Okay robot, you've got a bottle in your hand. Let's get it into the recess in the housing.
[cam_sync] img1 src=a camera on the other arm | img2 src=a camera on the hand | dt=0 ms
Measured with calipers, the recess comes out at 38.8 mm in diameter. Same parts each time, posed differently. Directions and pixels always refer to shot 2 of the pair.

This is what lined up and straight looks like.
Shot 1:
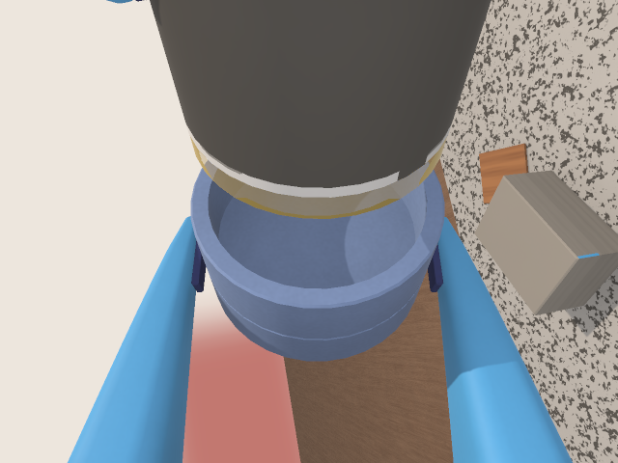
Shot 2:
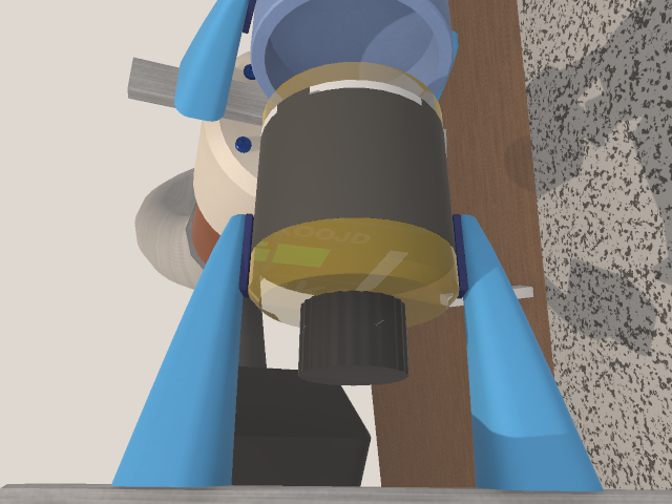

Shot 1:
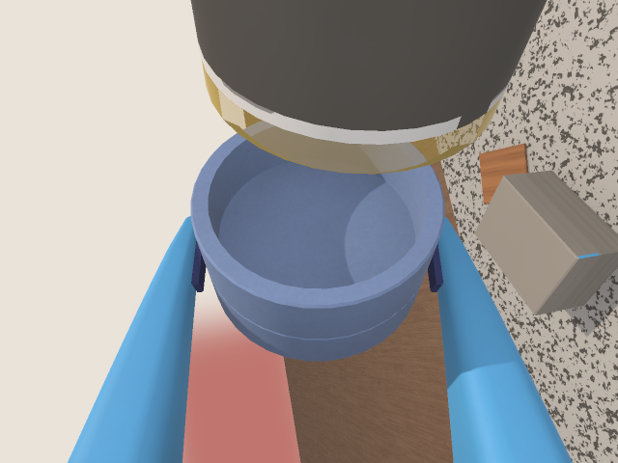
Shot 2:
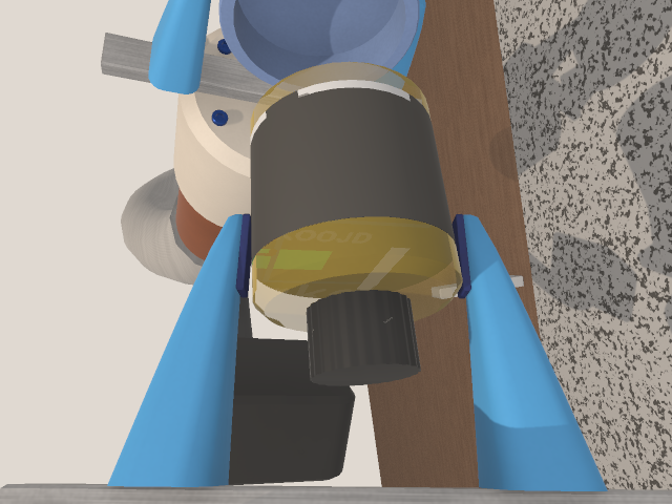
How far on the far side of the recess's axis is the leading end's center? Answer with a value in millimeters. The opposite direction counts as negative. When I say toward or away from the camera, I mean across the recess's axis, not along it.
+3
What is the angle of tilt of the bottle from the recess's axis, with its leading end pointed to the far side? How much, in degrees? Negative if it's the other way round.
0
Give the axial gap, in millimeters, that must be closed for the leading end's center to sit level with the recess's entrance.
24 mm

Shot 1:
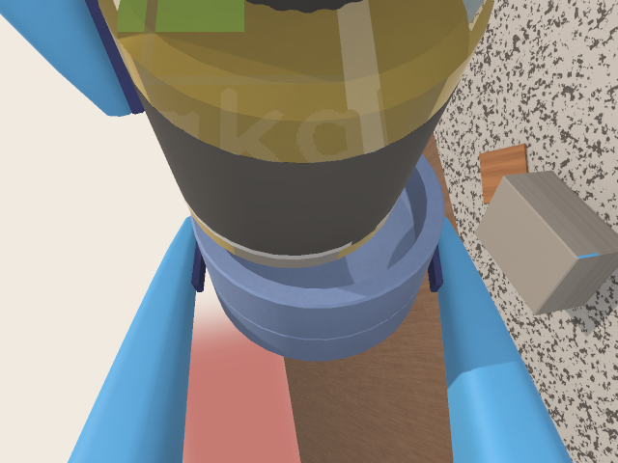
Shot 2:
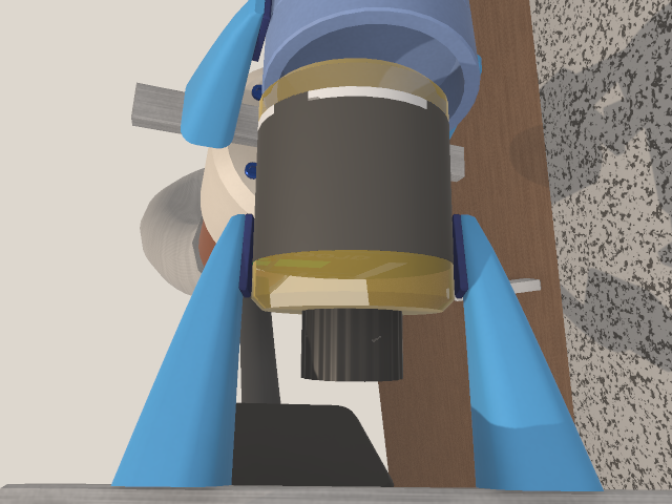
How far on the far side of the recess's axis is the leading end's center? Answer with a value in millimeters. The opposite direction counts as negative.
-3
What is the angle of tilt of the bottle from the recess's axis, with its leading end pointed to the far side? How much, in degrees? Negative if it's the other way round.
-13
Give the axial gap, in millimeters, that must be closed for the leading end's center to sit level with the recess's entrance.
4 mm

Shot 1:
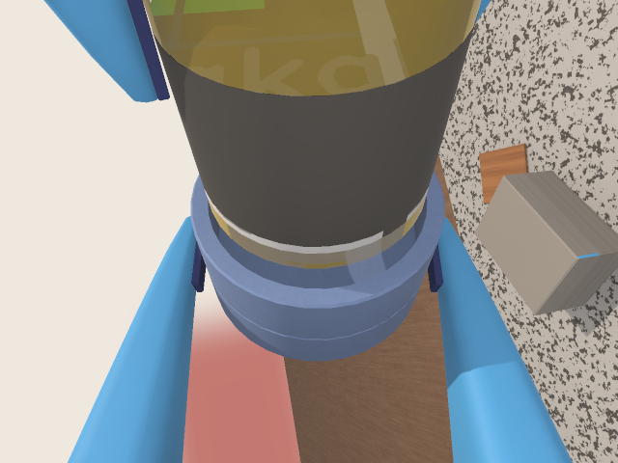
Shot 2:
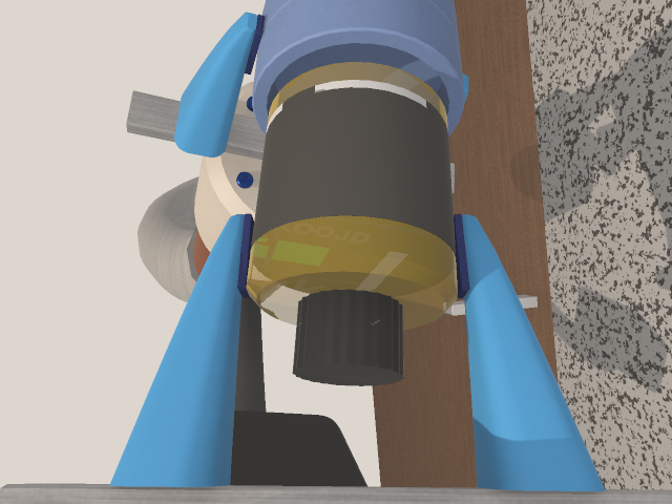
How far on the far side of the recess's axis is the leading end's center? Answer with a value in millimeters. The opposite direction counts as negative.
0
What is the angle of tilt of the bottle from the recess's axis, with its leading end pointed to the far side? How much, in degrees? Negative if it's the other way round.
0
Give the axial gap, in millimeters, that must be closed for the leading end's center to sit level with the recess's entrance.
2 mm

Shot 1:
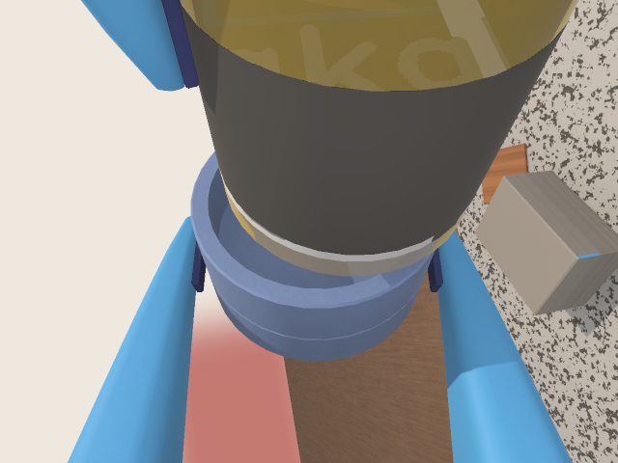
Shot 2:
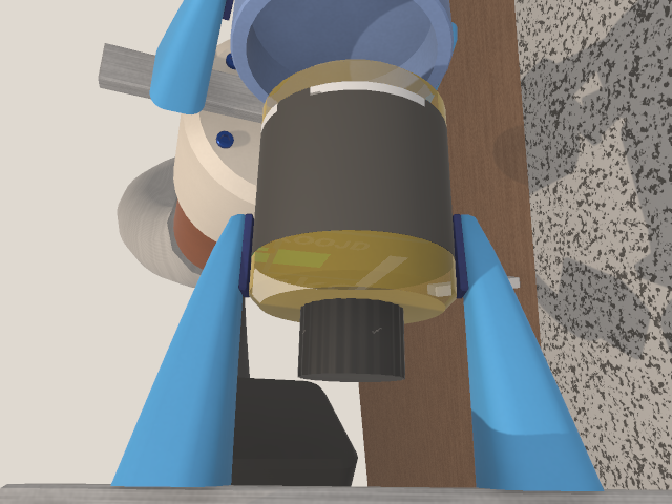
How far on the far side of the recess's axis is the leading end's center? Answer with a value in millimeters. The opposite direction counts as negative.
+5
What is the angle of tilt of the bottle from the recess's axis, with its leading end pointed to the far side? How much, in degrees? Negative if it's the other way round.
-4
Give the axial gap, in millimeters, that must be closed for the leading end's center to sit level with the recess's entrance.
9 mm
